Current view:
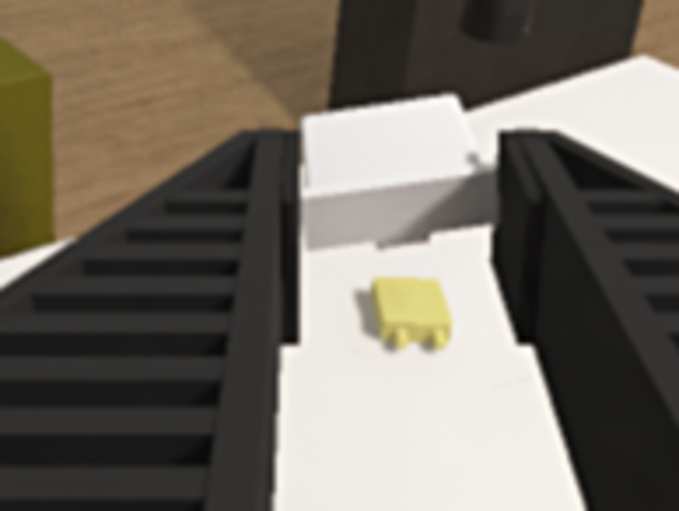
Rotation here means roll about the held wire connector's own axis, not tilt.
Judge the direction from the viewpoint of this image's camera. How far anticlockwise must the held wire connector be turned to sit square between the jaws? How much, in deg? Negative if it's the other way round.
-8.3

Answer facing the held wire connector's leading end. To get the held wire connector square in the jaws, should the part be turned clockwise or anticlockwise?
Anticlockwise
